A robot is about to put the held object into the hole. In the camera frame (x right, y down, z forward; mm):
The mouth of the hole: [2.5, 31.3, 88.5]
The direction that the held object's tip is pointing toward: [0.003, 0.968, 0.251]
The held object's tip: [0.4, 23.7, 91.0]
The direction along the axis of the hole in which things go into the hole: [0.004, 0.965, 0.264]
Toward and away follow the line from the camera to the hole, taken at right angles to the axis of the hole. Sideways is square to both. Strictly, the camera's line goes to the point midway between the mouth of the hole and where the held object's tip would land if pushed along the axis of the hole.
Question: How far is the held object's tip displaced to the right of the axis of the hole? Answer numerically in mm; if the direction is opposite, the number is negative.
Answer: -2.2

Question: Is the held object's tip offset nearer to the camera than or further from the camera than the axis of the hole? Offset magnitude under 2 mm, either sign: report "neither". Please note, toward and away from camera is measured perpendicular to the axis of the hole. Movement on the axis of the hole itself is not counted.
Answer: Further

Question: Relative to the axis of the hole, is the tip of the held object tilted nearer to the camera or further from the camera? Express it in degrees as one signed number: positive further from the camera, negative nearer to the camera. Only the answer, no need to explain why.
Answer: -1
